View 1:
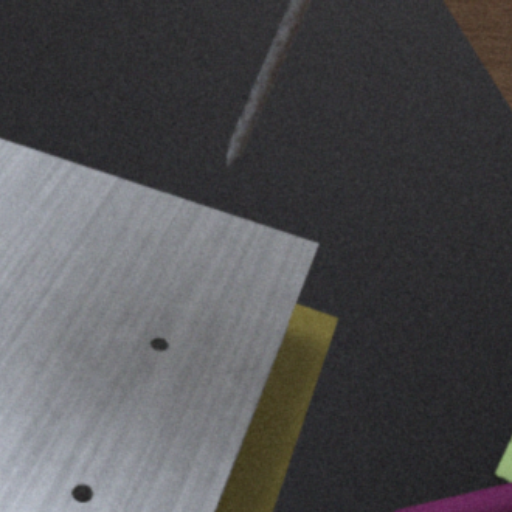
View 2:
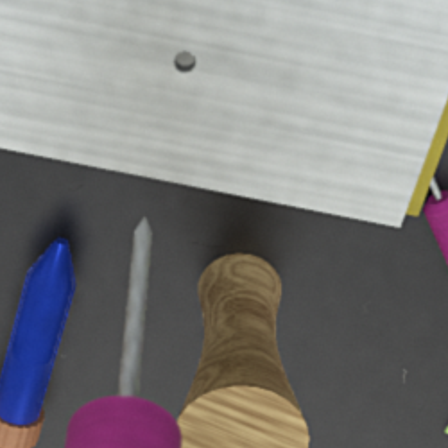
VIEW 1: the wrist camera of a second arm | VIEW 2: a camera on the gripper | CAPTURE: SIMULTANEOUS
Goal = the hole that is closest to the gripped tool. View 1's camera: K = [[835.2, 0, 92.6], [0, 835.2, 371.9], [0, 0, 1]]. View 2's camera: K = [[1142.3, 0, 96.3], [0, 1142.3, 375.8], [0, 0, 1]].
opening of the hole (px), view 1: (159, 344)
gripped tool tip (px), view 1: (227, 166)
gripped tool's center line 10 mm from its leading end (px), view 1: (257, 98)
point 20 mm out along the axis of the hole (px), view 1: (177, 255)
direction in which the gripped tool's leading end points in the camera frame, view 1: [-0.22, 0.59, 0.78]
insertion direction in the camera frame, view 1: [-0.07, 0.62, 0.78]
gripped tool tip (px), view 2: (144, 218)
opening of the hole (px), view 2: (184, 62)
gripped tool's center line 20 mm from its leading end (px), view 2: (133, 335)
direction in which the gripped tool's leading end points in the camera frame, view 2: [0.09, -0.69, 0.72]
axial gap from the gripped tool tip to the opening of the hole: 39 mm
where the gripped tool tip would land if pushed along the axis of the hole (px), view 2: (162, 90)
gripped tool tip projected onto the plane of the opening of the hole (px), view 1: (181, 363)

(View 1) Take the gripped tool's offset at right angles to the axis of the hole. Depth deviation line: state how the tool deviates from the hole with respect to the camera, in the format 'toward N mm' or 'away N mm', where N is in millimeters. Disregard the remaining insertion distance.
toward 3 mm

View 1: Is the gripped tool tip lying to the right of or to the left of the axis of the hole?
right

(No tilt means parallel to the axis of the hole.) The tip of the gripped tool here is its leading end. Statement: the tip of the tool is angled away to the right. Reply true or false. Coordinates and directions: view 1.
false

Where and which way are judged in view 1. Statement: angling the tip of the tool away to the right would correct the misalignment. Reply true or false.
true

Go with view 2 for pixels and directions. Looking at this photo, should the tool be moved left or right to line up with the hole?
It should be moved right.

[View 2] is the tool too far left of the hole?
yes
